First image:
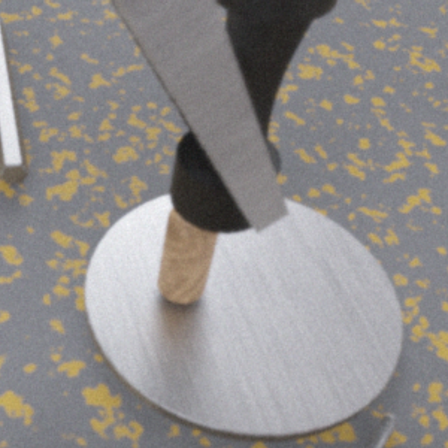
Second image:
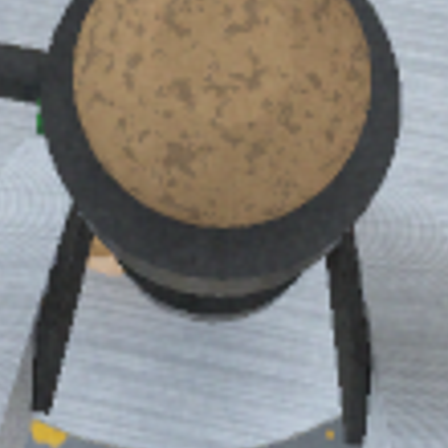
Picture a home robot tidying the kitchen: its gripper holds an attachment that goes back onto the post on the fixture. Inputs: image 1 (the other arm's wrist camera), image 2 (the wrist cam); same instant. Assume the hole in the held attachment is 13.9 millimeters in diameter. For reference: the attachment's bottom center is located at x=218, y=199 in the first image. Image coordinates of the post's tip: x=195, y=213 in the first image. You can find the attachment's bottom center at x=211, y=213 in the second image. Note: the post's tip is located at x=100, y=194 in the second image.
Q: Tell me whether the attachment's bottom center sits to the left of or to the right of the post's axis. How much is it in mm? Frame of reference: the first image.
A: 4.2 mm right

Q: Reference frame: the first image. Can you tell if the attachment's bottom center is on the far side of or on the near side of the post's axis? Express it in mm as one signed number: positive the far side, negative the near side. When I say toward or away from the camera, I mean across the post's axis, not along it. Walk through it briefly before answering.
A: Bottom at x=218, y=199, post at x=195, y=213
Gap along the axis ≈ 16.0 mm
Pushed straight on, it lands at x=205, y=253
Its miss has a component of 36.2 px to the near side
Scale that way ≈ 3.02 px/mm
Offset = 36.2 / 3.02 = 12.0 mm
=> -12.0
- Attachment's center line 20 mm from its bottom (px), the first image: x=237, y=119
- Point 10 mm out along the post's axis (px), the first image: x=202, y=181
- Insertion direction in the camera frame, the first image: [-0.06, 0.59, 0.81]
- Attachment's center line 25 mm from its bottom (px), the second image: x=214, y=175
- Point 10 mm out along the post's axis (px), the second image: x=94, y=180
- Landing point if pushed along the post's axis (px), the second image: x=210, y=231

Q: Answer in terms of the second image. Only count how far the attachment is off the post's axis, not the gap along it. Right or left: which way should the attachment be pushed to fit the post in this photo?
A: It should be pushed to the left.

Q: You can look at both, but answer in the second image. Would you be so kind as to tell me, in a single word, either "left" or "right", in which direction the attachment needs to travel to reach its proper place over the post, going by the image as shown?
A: left
